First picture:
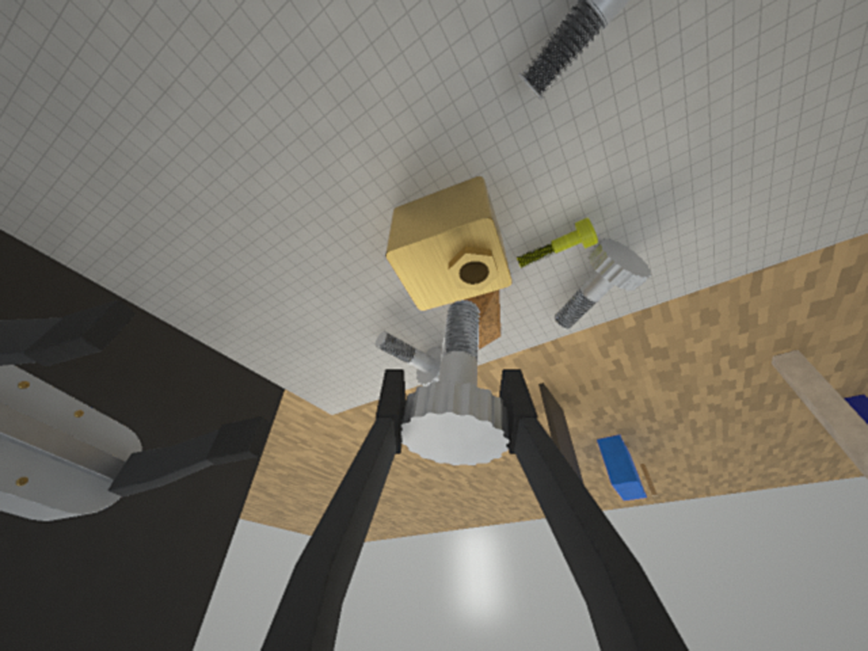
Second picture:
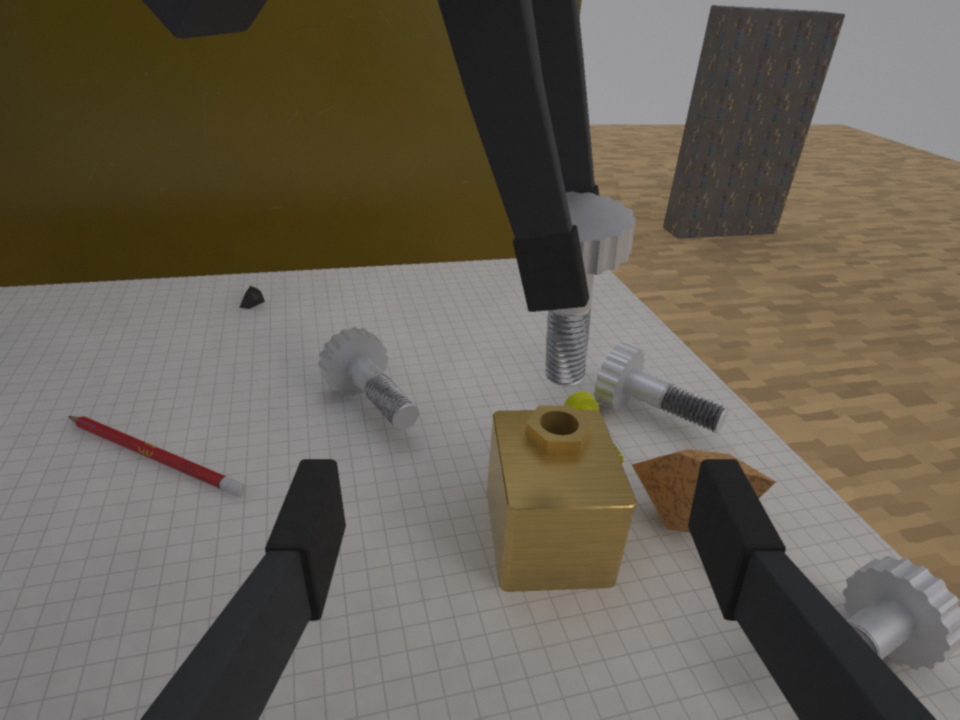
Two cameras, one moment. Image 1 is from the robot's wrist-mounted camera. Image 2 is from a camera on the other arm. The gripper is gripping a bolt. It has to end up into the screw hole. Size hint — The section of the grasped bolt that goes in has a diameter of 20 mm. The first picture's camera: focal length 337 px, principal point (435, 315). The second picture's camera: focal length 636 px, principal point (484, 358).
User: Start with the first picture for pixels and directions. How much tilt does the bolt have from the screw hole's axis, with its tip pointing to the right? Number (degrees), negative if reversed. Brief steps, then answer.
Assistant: Tip at (463, 311)
50 mm back along its center line: (458, 377)
If it were straight, that would be at (468, 381)
The difference has a component of 10.0 px to the left
At about 1.96 px/mm, that's 10.0 / 1.96 = 5.1 mm
Its rear end leans asin(5.1 / 50) = 6° that way, so its tip points to the right
Final answer: 6
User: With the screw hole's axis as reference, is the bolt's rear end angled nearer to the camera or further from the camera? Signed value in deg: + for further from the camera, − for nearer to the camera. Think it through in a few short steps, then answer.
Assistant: If it were straight, the bolt would be seen about 46° from end-on
It's seen about 43° from end-on
Its rear end leans 46 - 43 = 3° nearer to the camera, so its tip points further from the camera
Final answer: -3
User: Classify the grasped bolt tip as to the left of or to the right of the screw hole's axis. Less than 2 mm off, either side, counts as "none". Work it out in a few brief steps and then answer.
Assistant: Tip at (463, 311), screw hole at (473, 273)
Gap along the axis ≈ 36.7 mm
Pushed straight in, it lands at (460, 273)
Its miss has a component of 13.3 px to the left
Scale that way ≈ 1.46 px/mm
Offset = 13.3 / 1.46 = 9.1 mm
Final answer: left
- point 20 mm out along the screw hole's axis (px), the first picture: (476, 292)
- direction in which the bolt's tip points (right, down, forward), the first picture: [0.12, -0.68, 0.72]
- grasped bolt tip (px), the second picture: (564, 374)
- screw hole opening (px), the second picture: (559, 422)
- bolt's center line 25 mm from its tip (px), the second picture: (567, 332)
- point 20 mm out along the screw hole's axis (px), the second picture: (563, 392)
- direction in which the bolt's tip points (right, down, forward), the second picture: [0.02, 0.79, 0.61]
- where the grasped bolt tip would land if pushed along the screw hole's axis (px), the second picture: (556, 433)
